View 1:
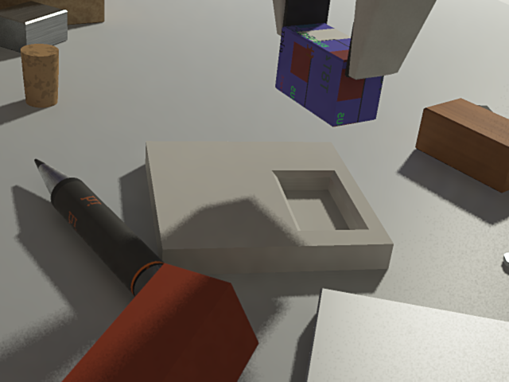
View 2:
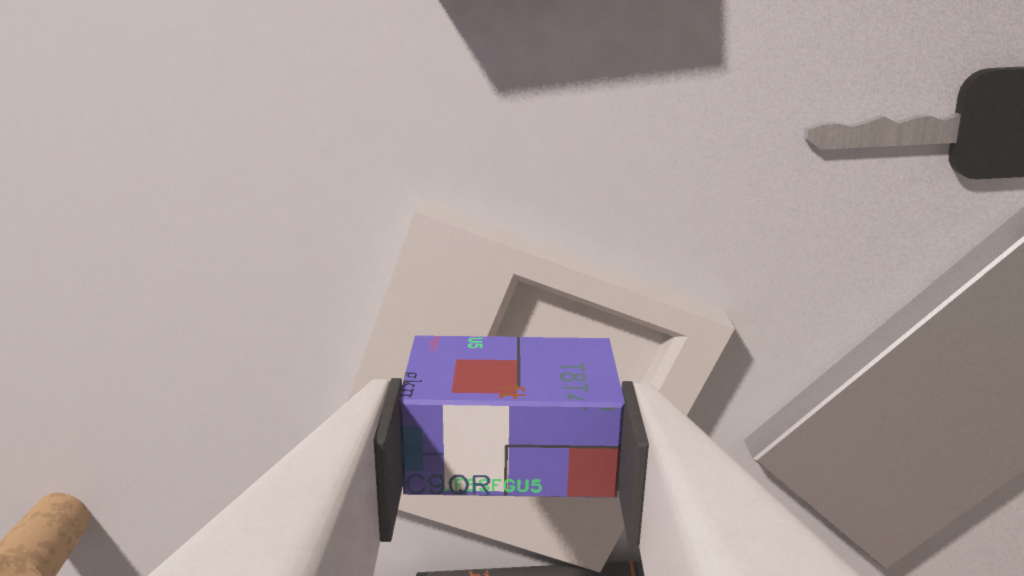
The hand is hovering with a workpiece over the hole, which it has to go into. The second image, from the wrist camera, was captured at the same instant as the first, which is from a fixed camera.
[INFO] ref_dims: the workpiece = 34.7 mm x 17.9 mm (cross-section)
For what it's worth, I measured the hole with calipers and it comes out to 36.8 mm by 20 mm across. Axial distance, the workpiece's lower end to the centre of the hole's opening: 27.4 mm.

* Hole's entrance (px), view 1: (317,198)
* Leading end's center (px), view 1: (323,104)
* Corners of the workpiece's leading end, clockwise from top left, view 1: (277,89), (315,83), (373,120), (332,127)
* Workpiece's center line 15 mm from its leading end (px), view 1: (329,62)
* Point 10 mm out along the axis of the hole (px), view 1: (321,172)
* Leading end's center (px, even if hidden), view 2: (511,379)
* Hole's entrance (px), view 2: (580,351)
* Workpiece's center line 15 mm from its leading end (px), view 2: (511,424)
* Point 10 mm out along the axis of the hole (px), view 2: (583,374)
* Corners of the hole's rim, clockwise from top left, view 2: (518,284), (676,340), (637,414), (485,361)
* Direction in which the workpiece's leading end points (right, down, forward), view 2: [0.01, -0.39, 0.92]
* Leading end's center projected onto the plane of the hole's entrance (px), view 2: (512,314)
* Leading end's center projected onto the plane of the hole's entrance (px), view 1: (313,174)
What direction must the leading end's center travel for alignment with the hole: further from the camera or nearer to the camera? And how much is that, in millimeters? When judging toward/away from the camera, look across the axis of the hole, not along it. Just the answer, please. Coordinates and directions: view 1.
17.1 mm nearer
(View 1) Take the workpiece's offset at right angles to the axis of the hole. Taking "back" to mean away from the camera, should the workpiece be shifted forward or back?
forward
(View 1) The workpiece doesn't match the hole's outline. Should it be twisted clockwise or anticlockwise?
clockwise
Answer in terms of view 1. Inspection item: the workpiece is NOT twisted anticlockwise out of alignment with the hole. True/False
False
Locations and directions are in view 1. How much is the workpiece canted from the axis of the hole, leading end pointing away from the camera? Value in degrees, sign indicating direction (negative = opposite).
0
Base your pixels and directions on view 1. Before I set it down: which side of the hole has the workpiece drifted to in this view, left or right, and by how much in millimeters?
Left, 2.8 millimeters
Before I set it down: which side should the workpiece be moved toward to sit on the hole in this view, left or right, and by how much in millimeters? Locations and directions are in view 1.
Right, 2.8 millimeters
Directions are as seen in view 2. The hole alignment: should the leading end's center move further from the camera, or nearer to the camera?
Further
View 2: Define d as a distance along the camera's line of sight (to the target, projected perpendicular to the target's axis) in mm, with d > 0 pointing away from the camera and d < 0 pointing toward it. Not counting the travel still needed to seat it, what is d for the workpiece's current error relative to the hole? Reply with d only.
-10.1
